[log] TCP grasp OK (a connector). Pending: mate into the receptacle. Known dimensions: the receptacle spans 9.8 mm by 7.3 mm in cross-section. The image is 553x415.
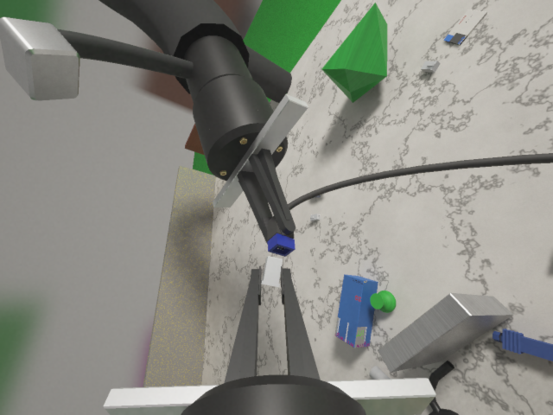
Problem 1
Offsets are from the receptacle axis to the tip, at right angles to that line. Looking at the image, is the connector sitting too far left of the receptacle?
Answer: Yes

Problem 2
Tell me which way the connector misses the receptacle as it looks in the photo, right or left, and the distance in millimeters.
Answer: Left, 4 millimeters

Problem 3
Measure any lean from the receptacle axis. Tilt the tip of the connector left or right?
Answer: Left

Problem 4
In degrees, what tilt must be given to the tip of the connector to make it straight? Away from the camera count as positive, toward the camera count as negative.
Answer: +22°
